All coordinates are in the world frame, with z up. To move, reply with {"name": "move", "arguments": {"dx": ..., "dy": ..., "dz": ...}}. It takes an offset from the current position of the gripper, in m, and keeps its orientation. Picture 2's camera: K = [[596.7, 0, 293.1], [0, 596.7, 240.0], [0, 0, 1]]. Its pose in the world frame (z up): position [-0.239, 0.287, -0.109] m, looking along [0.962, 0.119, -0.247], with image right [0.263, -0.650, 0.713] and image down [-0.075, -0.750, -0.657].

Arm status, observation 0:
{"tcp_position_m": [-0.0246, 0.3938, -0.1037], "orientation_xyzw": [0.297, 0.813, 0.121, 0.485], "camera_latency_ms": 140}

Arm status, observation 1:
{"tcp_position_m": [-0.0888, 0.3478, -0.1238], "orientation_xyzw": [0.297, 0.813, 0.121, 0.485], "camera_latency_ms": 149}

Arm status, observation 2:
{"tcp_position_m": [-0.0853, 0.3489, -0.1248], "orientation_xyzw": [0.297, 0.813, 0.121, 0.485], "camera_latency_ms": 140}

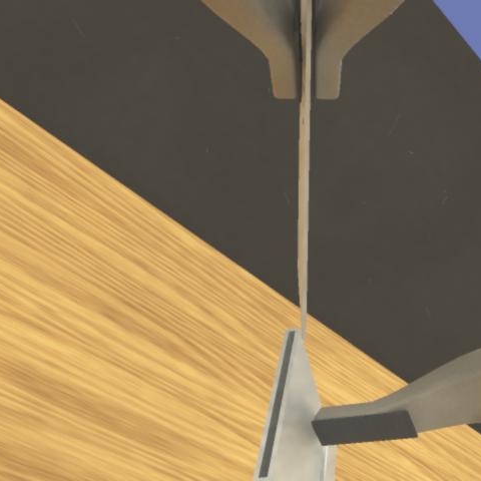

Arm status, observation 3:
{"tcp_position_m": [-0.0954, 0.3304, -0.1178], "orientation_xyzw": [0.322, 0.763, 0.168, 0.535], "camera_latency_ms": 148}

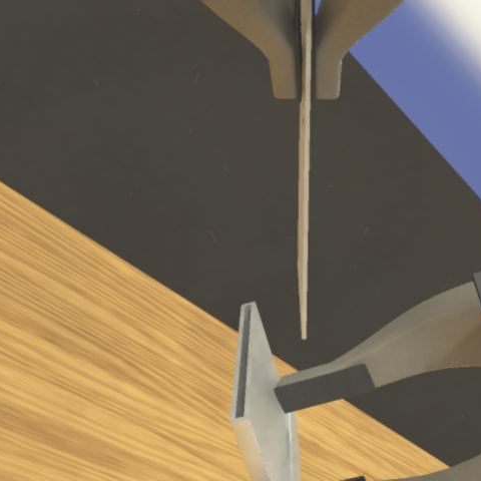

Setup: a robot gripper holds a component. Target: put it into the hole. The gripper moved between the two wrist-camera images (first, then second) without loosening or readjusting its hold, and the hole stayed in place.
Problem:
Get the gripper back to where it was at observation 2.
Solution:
{"name": "move", "arguments": {"dx": 0.0101, "dy": 0.0185, "dz": -0.0070}}

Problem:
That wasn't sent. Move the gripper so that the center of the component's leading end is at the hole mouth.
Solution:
{"name": "move", "arguments": {"dx": 0.0004, "dy": -0.0009, "dz": -0.0220}}
